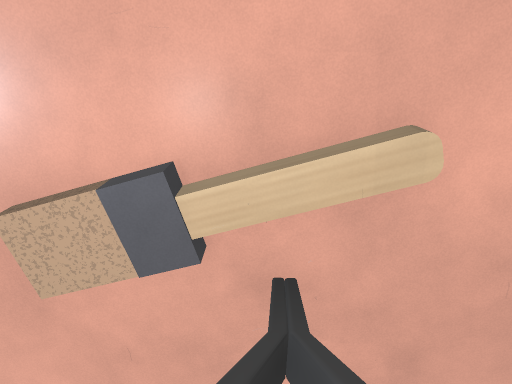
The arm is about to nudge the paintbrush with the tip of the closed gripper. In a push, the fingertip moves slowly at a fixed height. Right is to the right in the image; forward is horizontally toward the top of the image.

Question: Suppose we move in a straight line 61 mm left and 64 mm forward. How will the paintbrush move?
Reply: It slides, and turns counterclockwise by about 25° (seen from above).
